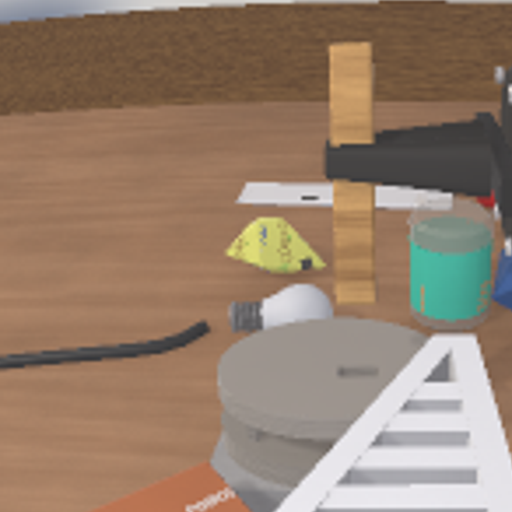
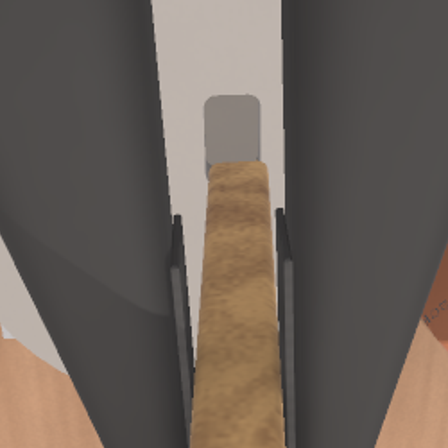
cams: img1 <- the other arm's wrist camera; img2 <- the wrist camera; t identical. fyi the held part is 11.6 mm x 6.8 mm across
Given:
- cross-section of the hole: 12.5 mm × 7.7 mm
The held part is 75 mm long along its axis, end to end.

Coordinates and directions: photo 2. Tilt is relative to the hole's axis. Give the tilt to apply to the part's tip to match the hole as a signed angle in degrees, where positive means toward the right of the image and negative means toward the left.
-2°
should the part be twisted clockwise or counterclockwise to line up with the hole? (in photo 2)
clockwise
